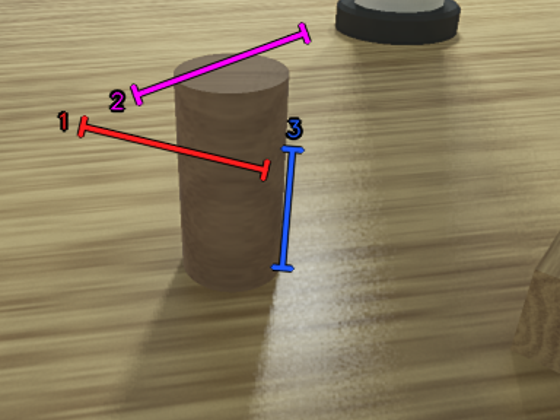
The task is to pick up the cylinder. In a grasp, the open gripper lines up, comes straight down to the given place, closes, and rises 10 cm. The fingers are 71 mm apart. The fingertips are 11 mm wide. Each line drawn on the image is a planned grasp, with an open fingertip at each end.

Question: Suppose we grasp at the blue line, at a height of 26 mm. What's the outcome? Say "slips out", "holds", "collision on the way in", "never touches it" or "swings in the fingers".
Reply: slips out
